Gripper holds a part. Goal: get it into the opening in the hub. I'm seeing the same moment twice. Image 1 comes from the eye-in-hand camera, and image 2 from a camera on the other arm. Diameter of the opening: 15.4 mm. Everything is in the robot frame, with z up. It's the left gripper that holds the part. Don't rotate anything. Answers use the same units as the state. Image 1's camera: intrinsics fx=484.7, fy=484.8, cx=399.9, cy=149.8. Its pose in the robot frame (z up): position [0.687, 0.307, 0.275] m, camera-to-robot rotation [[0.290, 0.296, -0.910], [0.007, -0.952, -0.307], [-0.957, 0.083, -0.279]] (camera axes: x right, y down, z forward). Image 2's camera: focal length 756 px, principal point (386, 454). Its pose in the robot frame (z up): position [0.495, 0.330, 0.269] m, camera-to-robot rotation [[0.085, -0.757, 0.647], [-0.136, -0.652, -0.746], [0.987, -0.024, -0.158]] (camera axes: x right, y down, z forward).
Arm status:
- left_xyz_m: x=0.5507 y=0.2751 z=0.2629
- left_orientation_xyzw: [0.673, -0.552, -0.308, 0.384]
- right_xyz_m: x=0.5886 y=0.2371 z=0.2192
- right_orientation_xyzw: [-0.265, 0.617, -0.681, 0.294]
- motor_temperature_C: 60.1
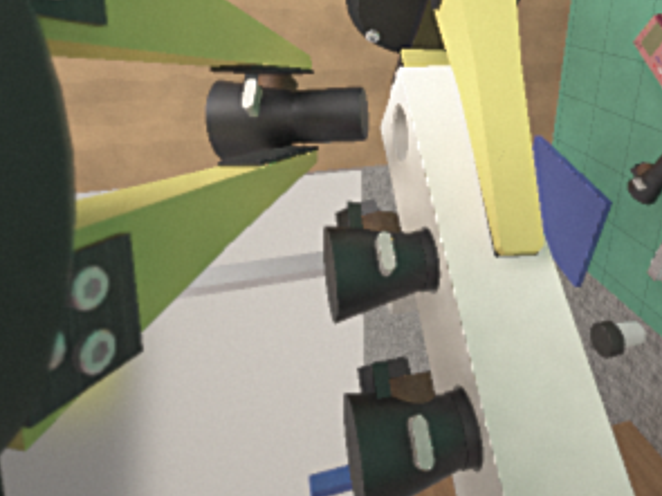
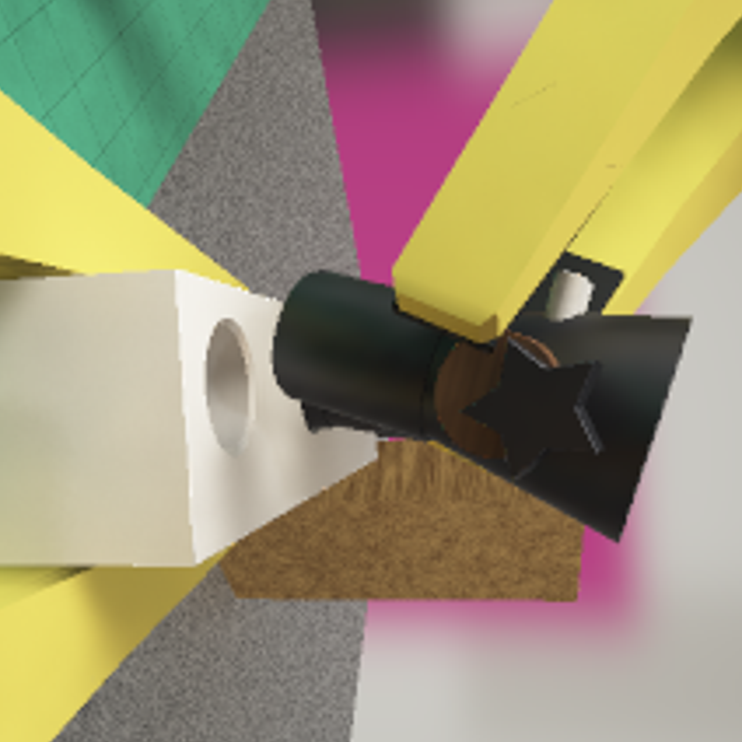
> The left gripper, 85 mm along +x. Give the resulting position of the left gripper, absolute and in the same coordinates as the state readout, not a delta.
x=0.6357 y=0.2751 z=0.2629
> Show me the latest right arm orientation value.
[-0.265, 0.617, -0.681, 0.294]
